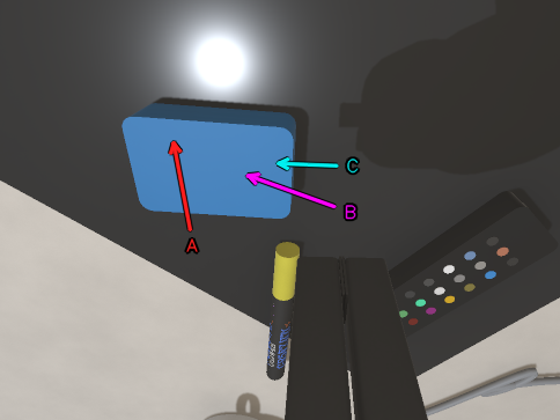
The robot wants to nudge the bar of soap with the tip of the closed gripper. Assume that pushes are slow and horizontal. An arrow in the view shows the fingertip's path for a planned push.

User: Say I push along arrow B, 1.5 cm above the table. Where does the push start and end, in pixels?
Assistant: From (334, 206) to (248, 175)

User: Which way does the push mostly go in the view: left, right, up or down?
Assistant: left

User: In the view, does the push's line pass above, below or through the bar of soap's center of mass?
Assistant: Through it

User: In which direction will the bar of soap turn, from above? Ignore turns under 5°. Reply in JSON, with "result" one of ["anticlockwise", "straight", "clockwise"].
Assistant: {"result": "straight"}
